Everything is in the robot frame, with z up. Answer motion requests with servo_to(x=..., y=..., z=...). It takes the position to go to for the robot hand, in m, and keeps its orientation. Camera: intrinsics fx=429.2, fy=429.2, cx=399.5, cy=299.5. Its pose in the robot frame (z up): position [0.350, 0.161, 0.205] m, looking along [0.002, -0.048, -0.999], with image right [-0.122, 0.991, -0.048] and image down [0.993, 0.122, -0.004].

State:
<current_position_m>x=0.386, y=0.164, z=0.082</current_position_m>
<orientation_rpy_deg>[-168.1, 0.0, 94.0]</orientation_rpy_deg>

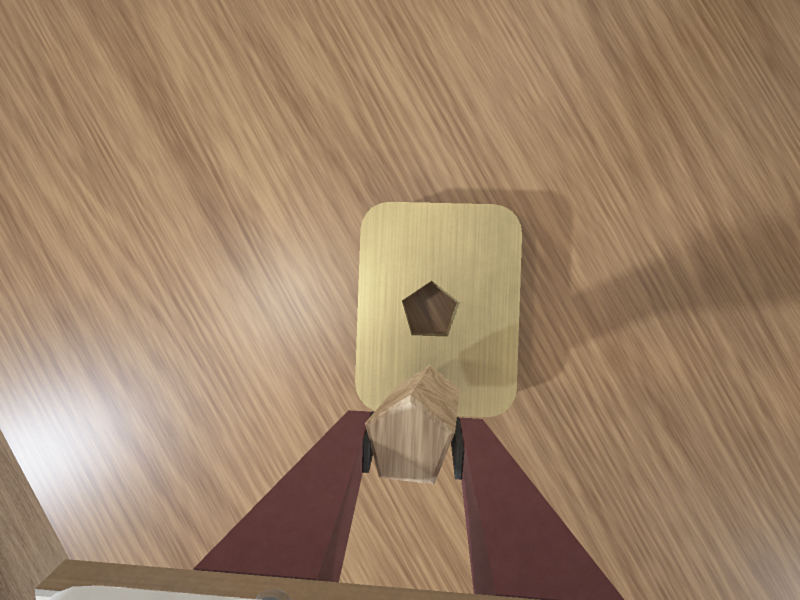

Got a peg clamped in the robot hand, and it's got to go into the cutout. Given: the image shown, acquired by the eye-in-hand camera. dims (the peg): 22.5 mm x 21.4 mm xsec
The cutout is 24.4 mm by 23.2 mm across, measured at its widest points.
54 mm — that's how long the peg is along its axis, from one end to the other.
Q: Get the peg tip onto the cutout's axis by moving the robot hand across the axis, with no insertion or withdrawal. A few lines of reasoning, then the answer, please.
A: Now at x=0.386, y=0.164, z=0.082
Move by x=-0.031, y=-0.003, z=0.000
x: 0.386 - 0.031 = 0.355
y: 0.164 - 0.003 = 0.161
z: 0.082 + 0.000 = 0.082
=> servo_to(x=0.355, y=0.161, z=0.082)
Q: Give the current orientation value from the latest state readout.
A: [-168.1, 0.0, 94.0]
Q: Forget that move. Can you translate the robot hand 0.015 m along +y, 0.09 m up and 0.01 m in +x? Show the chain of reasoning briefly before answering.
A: Now at x=0.386, y=0.164, z=0.082
Move by x=0.010, y=0.015, z=0.090
x: 0.386 + 0.010 = 0.396
y: 0.164 + 0.015 = 0.179
z: 0.082 + 0.090 = 0.172
=> servo_to(x=0.396, y=0.179, z=0.172)
